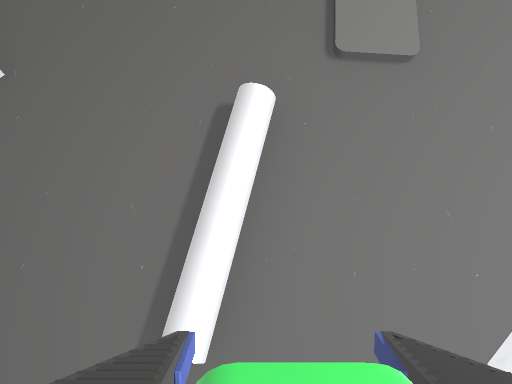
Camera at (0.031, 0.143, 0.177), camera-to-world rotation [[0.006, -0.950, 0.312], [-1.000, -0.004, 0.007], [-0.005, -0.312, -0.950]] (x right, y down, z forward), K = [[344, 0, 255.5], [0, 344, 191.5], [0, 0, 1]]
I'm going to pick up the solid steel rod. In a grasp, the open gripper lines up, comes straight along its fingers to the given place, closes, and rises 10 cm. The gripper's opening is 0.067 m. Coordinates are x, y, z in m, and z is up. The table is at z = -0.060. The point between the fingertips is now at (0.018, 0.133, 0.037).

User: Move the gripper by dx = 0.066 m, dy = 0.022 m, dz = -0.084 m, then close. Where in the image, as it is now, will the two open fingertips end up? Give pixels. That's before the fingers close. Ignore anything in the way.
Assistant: (189, 221) and (289, 221)

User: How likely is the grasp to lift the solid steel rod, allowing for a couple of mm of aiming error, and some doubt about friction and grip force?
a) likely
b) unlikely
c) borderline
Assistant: c
